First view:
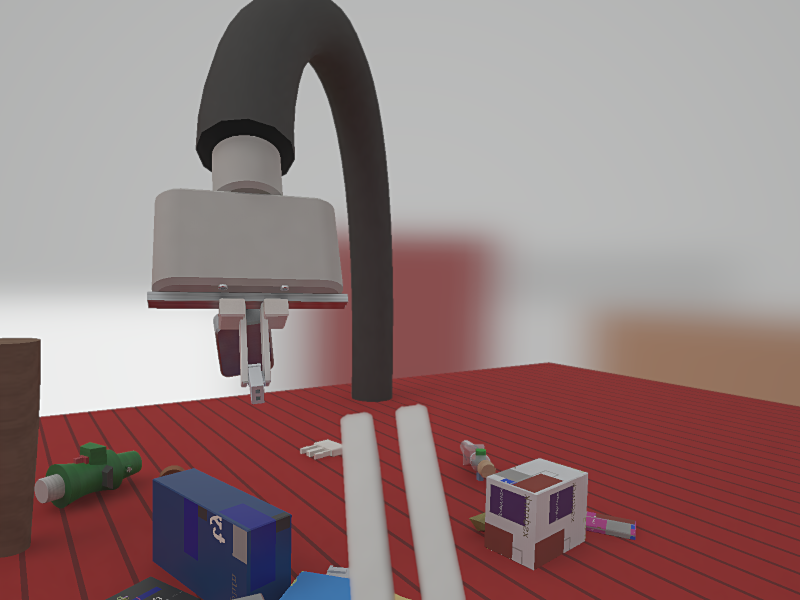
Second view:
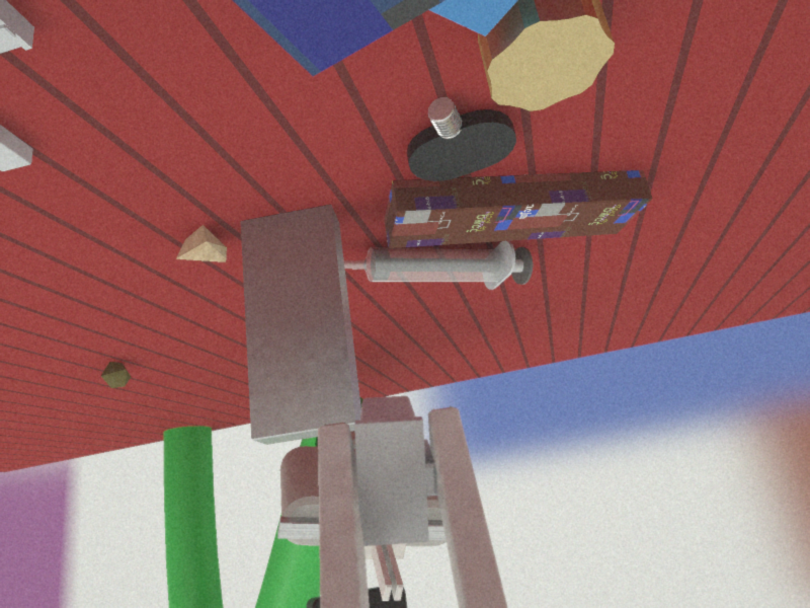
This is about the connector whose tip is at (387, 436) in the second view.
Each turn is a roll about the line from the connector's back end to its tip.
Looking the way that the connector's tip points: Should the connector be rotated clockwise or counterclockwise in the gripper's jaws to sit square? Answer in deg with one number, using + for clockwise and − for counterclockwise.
-5

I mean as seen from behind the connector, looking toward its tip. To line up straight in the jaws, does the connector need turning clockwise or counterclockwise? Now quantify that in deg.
5 degrees counterclockwise
